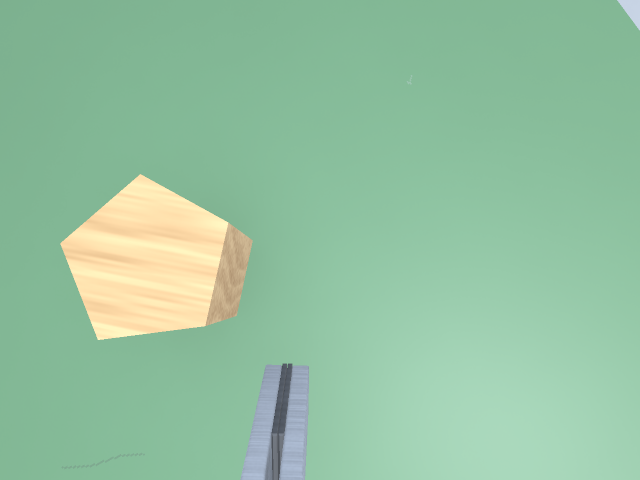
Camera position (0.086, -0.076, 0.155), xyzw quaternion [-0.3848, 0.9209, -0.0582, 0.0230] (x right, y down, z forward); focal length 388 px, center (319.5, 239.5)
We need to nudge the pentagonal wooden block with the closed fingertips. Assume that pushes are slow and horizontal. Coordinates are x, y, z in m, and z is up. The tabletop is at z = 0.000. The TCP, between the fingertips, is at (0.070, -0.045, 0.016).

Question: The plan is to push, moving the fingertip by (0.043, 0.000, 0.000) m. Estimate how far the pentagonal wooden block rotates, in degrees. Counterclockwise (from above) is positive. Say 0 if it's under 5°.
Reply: 0
